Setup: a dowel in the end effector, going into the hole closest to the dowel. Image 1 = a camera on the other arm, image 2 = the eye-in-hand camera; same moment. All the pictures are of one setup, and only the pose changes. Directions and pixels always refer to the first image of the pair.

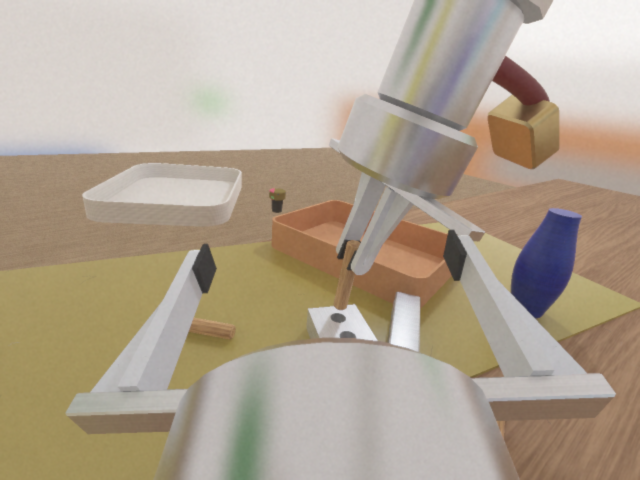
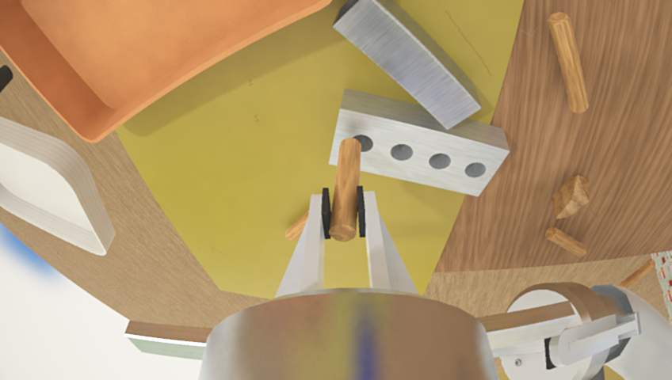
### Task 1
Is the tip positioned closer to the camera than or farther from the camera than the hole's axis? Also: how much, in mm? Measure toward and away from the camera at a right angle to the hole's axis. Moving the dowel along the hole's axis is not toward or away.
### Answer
Farther, 6.0 mm
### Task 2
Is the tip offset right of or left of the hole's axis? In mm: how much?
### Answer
Right, 0.1 mm
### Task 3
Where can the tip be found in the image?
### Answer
(339, 307)

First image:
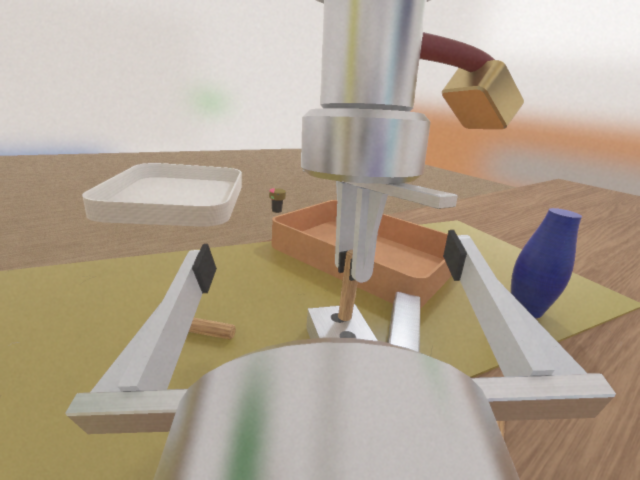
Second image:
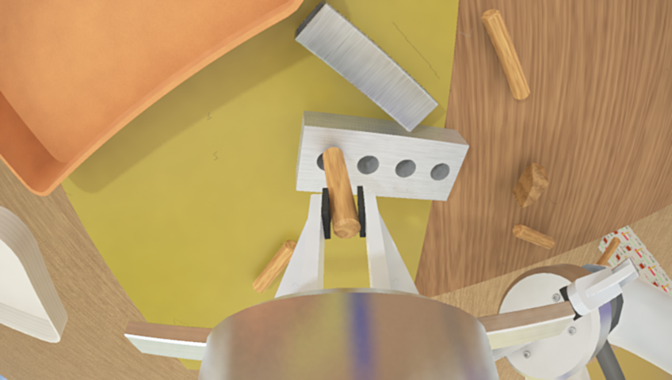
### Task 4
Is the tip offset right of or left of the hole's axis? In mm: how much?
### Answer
Right, 4.6 mm
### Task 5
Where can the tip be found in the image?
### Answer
(344, 317)

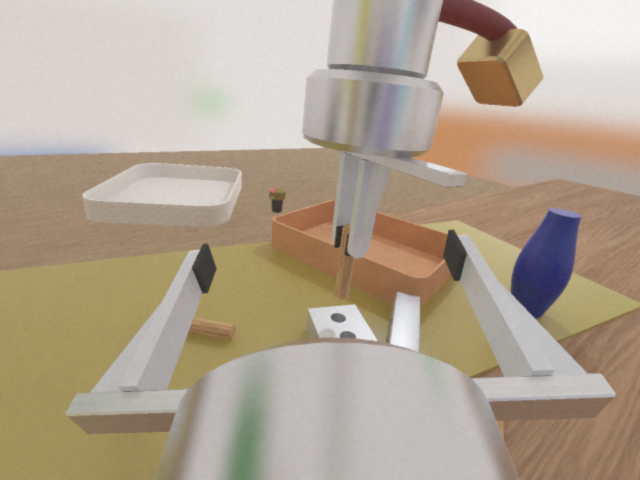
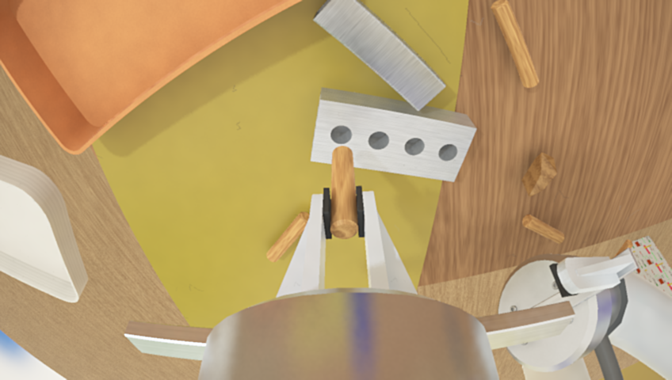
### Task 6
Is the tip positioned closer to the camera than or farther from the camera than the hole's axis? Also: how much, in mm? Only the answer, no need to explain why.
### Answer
Closer, 0.3 mm
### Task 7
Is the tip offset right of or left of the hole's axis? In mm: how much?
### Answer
Right, 0.2 mm
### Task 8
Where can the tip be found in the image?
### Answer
(341, 296)
